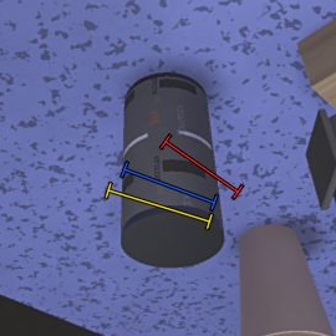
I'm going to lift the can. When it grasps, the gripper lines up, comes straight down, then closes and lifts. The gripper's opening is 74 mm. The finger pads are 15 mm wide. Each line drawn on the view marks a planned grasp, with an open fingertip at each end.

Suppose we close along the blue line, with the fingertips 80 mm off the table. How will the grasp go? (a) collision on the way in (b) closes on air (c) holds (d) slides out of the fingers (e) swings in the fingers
c
